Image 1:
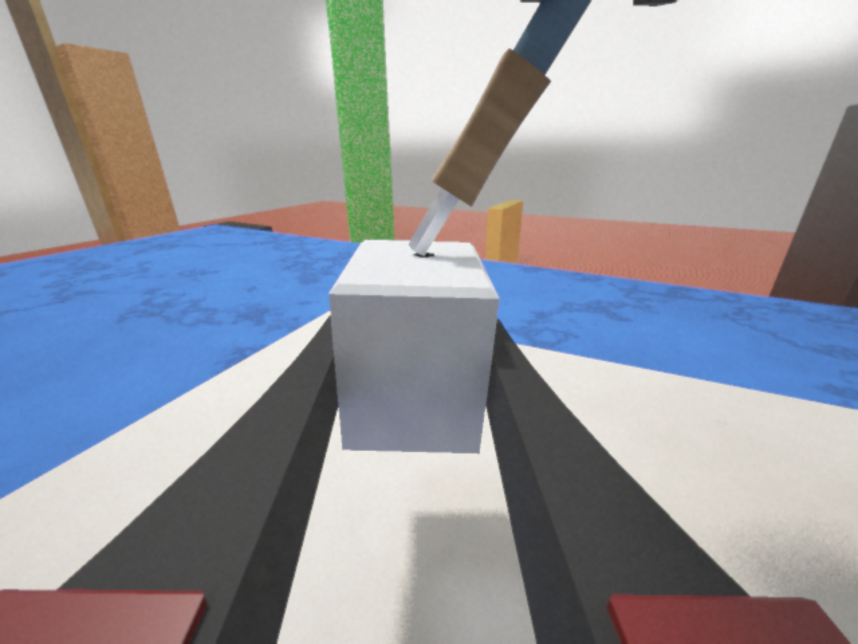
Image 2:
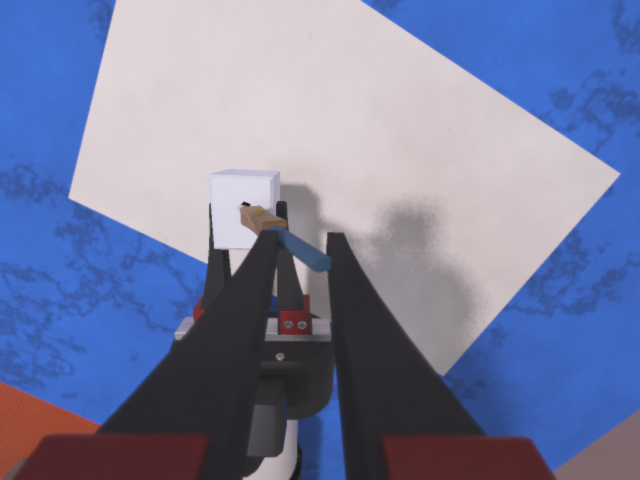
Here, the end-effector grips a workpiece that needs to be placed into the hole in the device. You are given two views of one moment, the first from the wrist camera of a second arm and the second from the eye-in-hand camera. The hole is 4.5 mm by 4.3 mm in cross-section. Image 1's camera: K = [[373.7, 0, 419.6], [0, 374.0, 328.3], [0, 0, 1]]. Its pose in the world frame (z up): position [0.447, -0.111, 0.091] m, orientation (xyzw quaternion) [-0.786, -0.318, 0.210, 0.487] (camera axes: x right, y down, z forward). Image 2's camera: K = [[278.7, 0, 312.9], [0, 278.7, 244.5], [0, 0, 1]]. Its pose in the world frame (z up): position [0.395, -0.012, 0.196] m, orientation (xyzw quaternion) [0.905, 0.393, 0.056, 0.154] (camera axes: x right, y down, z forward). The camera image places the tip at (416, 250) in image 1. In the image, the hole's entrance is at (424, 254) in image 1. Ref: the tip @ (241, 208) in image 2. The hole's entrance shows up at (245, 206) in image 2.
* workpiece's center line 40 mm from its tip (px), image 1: (533, 55)
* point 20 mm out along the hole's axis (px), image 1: (427, 153)
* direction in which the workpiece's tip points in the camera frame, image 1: [-0.51, 0.76, 0.40]
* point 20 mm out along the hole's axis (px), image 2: (235, 216)
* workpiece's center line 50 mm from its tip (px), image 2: (289, 241)
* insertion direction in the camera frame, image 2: [-0.03, -0.33, 0.94]
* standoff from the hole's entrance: 1.0 mm
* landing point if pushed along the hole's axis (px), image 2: (241, 207)
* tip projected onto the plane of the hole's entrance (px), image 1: (416, 255)
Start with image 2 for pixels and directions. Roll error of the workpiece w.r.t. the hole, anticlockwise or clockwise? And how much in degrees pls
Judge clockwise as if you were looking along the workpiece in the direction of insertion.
0 degrees
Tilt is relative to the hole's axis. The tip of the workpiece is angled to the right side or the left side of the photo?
It is angled to the left side.
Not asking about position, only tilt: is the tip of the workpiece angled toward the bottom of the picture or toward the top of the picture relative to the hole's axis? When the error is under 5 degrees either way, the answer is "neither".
neither
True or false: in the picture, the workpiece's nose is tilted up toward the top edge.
True
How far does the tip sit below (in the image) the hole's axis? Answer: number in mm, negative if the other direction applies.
0.4
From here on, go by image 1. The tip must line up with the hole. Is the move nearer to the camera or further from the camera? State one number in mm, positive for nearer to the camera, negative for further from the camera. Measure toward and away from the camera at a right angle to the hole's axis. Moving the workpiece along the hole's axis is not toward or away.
-0.5
